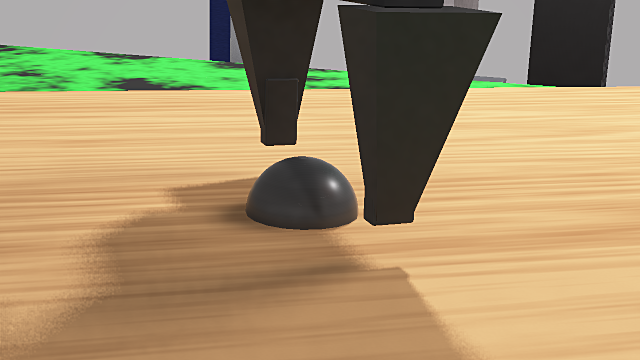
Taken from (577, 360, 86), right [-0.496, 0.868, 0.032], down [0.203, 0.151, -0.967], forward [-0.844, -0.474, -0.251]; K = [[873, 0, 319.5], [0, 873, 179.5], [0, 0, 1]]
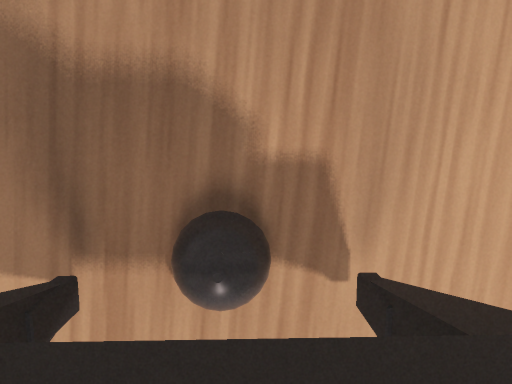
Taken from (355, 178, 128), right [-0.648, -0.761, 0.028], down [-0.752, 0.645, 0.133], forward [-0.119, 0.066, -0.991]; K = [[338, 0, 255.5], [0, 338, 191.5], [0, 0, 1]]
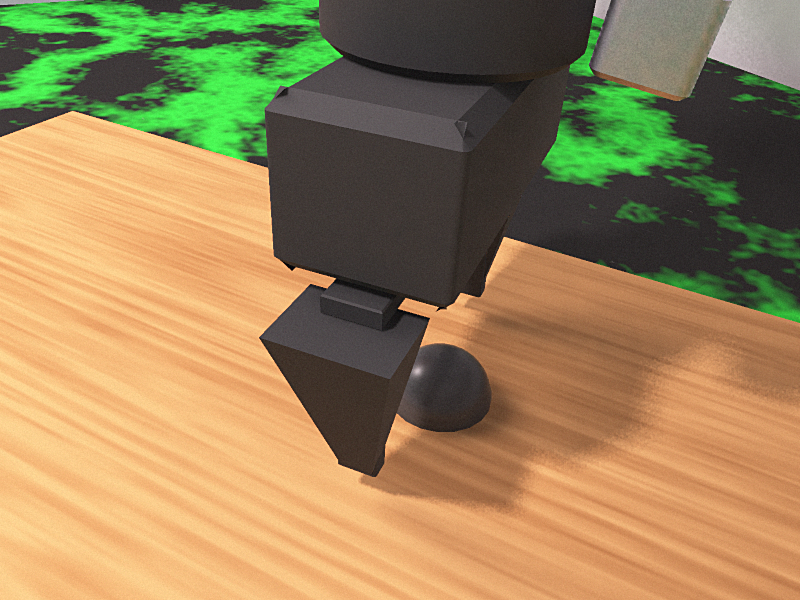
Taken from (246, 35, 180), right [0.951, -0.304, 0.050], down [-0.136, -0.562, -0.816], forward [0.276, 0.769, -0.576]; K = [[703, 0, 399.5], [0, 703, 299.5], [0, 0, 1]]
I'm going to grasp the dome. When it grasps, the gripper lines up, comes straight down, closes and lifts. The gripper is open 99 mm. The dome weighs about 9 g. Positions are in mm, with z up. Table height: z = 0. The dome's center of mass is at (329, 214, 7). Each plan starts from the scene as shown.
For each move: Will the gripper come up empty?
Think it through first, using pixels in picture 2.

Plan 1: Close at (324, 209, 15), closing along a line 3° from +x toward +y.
Open fingertips: (135, 169) and (332, 366)
Their height above the table: 15 mm
Way in: clear.
The fingers overlap it by 4 mm from their tips.
They meet a corner or a slope.
That's too steep for friction to hold.
Answer: Yes

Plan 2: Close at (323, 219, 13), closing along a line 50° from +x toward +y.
Open fingertips: (79, 293) and (356, 289)
Their height above the table: 13 mm
Way in: clear.
The fingers overlap it by 7 mm from their tips.
They meet a corner or a slope.
That's too steep for friction to hold.
Answer: Yes
